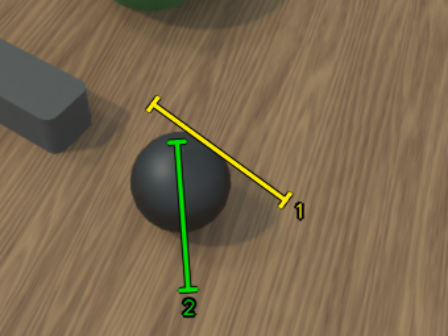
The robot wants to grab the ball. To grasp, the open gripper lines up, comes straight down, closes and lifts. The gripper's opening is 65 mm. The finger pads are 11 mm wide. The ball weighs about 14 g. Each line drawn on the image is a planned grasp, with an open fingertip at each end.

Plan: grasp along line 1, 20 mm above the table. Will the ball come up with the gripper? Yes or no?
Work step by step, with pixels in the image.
Open fingertips: (153, 104) and (285, 200)
Way in: clear.
The fingers overlap it by 10 mm from their tips.
They meet a corner or a slope.
That's too steep for friction to hold.
Answer: No
